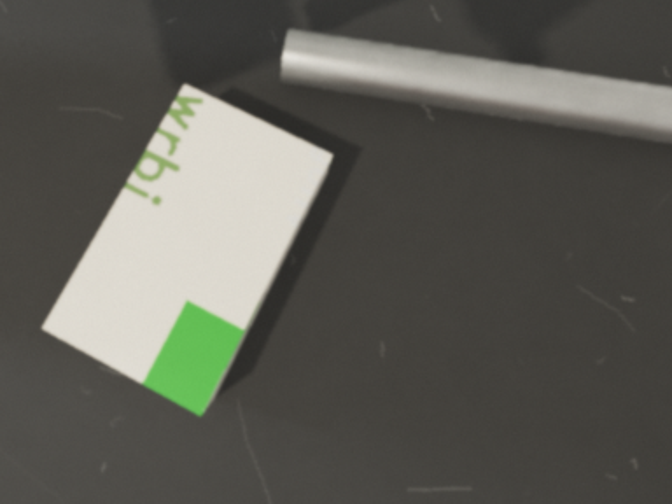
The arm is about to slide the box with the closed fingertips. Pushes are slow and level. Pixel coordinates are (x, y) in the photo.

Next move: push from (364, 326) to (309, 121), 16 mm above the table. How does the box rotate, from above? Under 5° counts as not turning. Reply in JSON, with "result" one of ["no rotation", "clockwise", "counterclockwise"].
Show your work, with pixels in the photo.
In the photo, it goes mostly up.
The center of mass is at (199, 243).
The push's line passes right of the center of mass.
Pushing up, right of the center of mass, turns it counterclockwise.
Answer: {"result": "counterclockwise"}
